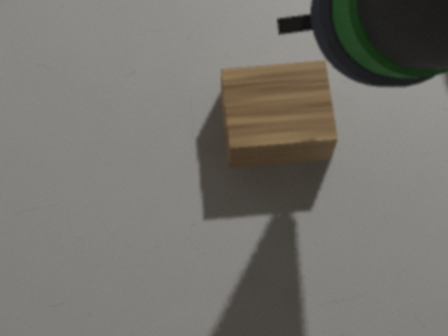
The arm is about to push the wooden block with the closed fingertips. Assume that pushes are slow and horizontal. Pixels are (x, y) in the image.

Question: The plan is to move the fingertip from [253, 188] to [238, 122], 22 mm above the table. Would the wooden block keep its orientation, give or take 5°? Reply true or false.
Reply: false
